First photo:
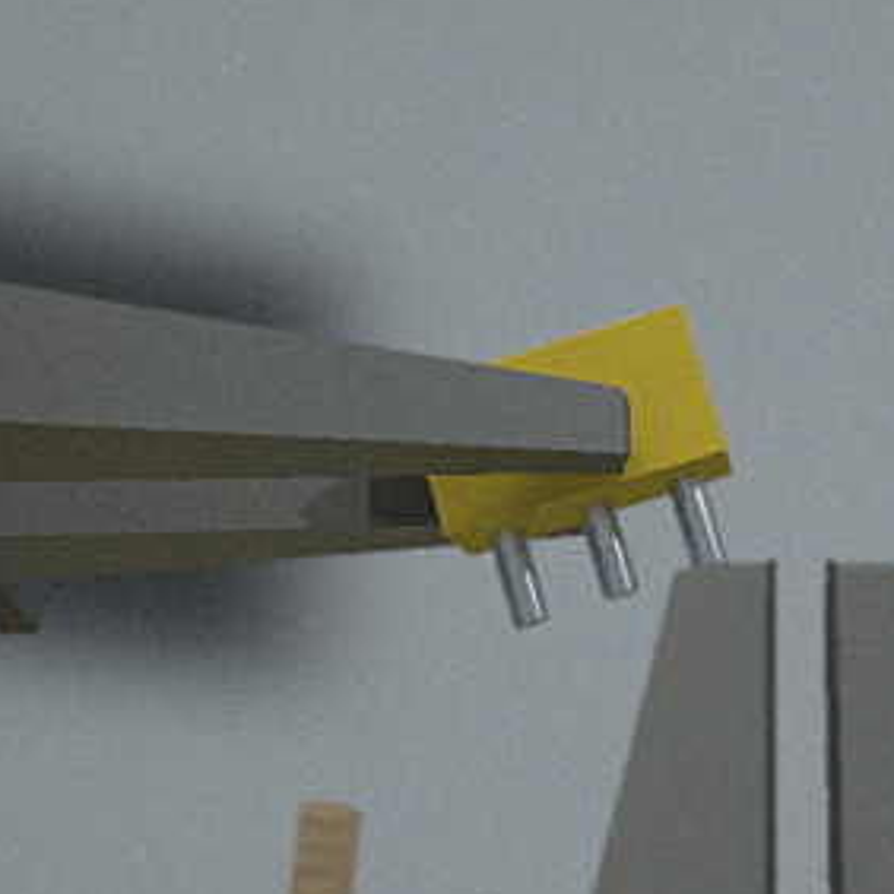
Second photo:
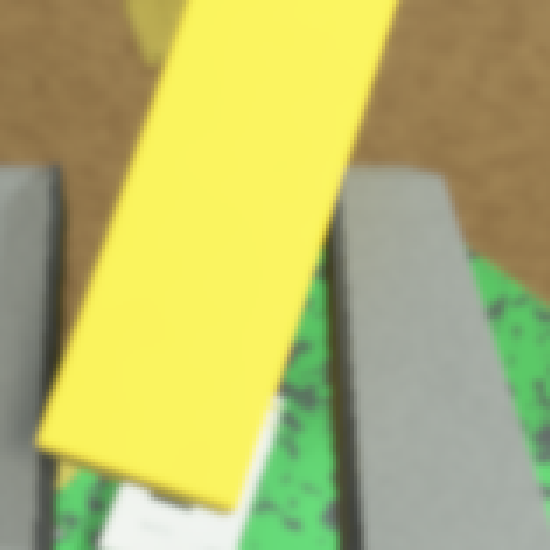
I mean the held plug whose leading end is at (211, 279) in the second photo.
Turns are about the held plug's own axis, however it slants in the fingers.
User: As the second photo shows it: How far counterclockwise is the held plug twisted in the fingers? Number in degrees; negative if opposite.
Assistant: -18

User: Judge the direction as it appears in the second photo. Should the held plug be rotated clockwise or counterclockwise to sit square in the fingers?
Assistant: counterclockwise

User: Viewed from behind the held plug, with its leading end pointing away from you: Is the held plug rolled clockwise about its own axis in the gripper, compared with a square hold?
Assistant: yes

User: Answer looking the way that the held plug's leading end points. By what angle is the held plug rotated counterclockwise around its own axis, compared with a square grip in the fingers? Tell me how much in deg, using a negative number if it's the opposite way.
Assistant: -18
